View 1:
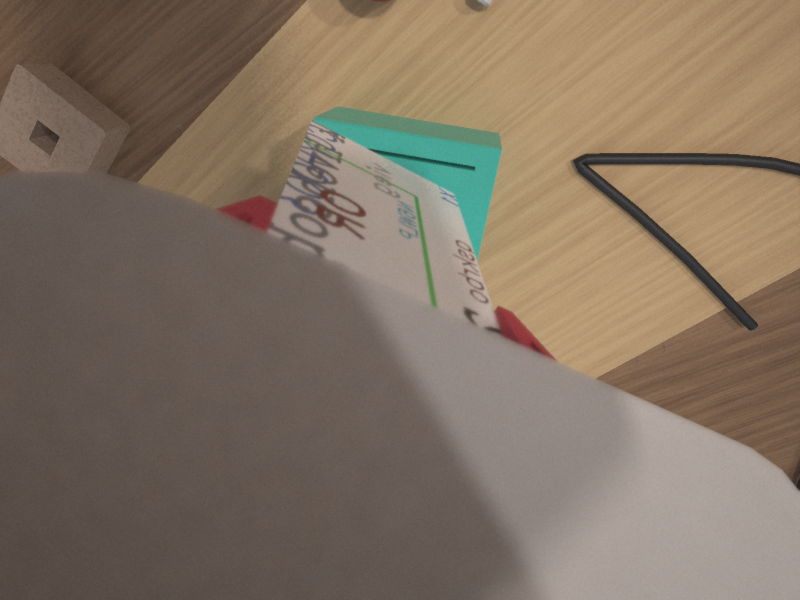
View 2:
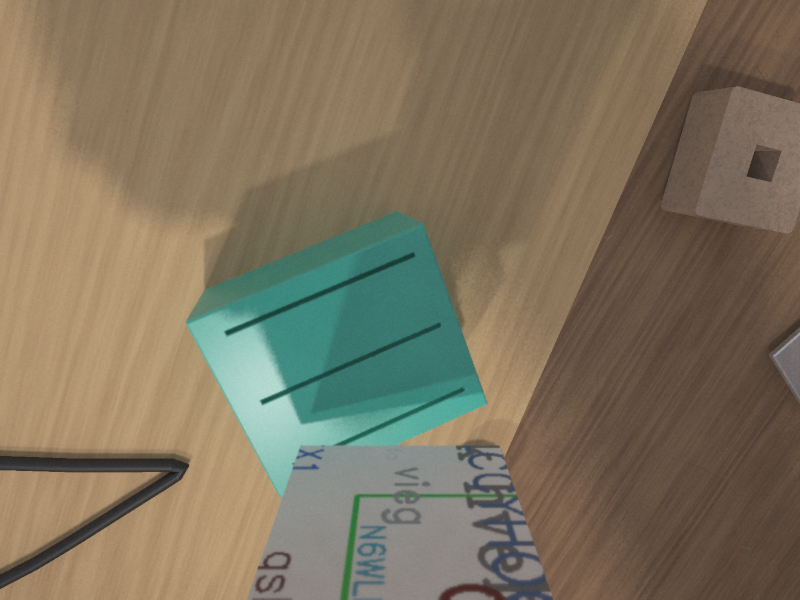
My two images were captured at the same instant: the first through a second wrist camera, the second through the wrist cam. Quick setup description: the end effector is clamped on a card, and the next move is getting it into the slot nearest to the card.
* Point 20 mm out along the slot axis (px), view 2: x=393, y=463
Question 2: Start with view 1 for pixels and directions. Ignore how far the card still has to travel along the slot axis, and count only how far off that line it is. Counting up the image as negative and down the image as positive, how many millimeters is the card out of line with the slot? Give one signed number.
-1.2 mm
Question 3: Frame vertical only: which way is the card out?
Toward the top
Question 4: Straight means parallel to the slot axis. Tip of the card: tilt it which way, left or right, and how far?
10° to the right
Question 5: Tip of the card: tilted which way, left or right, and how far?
10° to the left
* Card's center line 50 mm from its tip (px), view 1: x=388, y=219
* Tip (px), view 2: x=400, y=446
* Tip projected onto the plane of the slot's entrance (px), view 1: x=391, y=152
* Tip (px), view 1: x=385, y=159
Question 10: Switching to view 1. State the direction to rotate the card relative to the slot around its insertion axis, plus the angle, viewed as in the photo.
counterclockwise, 21°
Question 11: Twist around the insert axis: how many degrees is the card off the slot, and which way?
21°, clockwise
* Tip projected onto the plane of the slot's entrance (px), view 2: x=391, y=424
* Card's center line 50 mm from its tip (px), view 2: x=400, y=586
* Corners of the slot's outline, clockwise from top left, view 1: x=328, y=141, x=472, y=166, x=471, y=170, x=327, y=145
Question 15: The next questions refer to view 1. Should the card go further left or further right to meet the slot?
right
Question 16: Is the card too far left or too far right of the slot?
left
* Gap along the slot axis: 12.7 mm
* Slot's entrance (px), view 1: x=399, y=156
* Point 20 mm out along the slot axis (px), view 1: x=391, y=167
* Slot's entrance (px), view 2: x=380, y=426
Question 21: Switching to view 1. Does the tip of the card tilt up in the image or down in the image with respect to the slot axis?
Up
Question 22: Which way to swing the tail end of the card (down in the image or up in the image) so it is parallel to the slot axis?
Up
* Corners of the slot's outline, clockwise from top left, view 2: x=295, y=462, x=461, y=388, x=462, y=392, x=297, y=466
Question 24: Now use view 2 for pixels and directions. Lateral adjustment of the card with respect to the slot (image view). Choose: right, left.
Left
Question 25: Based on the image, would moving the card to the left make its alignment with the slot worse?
No
